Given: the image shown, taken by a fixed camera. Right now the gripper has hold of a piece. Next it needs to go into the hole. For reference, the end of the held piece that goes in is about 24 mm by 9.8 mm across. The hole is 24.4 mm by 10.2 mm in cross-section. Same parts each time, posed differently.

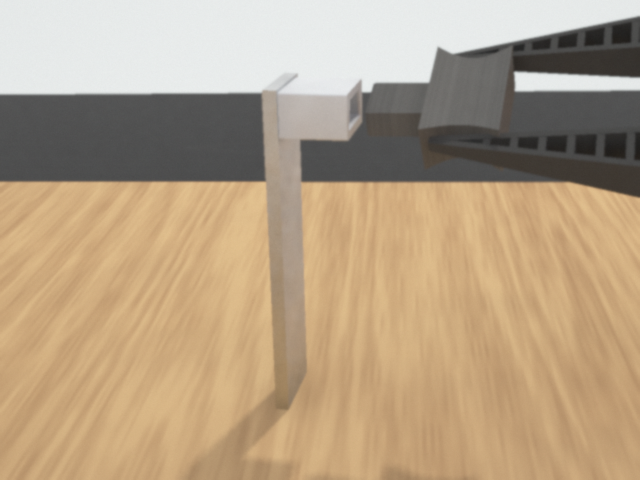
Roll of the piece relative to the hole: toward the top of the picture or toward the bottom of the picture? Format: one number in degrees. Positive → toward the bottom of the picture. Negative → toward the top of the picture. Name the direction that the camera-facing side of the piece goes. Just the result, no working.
29.1

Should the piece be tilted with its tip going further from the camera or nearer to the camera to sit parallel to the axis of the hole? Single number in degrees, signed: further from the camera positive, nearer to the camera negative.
-5.0

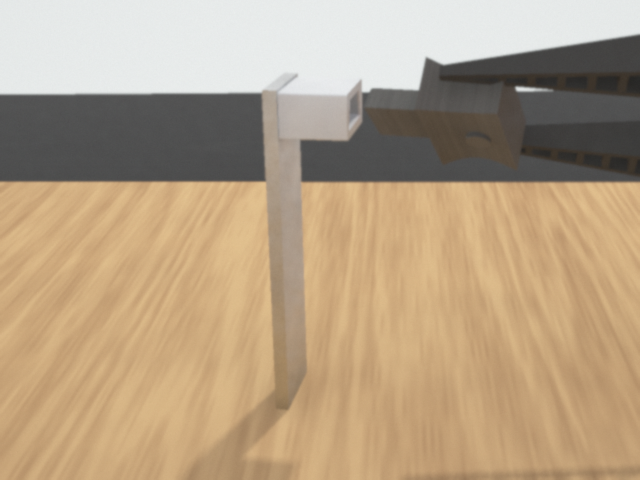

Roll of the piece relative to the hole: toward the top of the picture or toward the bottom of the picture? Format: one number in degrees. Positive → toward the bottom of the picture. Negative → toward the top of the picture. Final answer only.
-39.4

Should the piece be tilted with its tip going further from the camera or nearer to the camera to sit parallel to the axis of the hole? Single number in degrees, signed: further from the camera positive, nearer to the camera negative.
-10.2

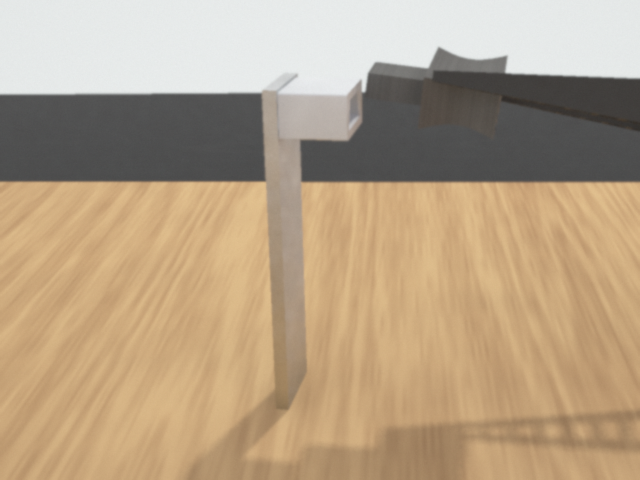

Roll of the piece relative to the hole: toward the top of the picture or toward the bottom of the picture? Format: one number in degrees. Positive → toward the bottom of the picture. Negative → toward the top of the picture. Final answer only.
4.5

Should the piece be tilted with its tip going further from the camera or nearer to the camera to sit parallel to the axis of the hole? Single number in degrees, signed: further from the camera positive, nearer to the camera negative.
1.3

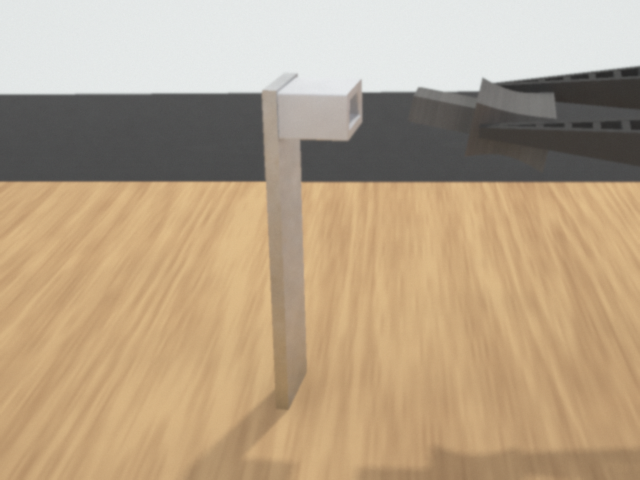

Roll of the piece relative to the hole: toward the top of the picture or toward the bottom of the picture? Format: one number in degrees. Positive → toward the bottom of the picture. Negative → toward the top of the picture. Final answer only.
-0.1

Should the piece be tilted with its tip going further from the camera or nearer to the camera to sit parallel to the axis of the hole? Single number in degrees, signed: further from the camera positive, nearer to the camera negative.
3.4

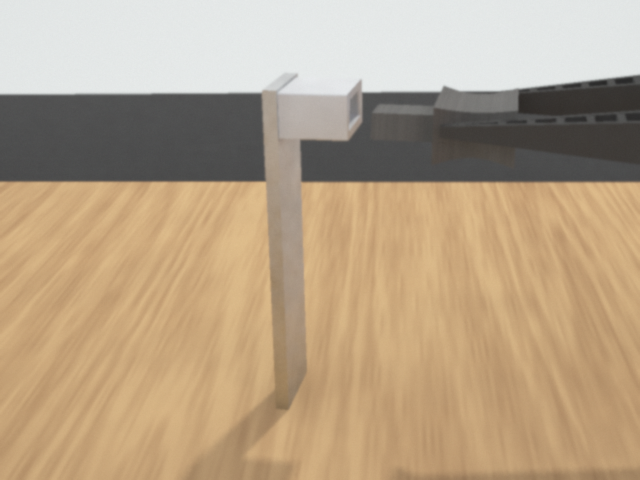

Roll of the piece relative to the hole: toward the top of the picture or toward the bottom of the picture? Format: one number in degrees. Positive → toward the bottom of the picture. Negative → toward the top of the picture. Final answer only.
-2.2

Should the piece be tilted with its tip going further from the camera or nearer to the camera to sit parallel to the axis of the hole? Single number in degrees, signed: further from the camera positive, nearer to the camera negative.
1.5
